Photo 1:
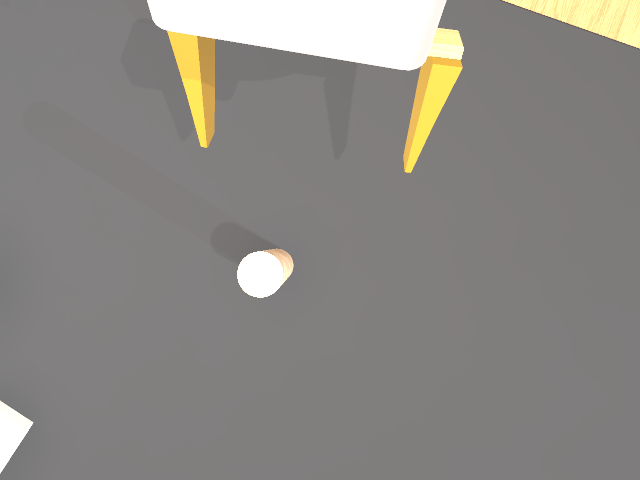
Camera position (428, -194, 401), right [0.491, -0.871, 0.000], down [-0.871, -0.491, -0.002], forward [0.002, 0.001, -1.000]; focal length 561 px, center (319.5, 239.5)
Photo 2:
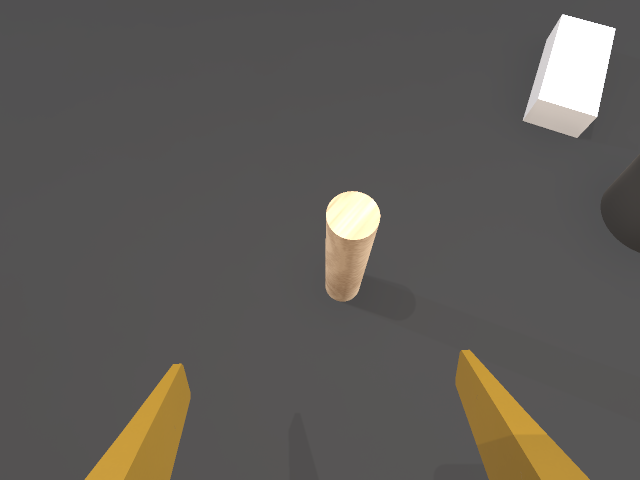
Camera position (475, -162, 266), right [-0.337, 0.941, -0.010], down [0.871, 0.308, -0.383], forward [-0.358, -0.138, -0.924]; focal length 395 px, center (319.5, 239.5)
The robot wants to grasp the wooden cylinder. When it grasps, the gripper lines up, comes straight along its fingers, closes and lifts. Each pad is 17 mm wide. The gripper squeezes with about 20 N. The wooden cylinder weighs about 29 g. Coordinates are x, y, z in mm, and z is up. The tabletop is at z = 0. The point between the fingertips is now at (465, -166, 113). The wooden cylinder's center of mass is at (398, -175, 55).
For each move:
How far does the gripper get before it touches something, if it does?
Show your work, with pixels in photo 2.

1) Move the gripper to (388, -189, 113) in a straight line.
Path of the gripper's tip: (322, 372) to (331, 184)
Height above the table: 113 mm to 113 mm
Nothing is in the way.
Answer: All the way
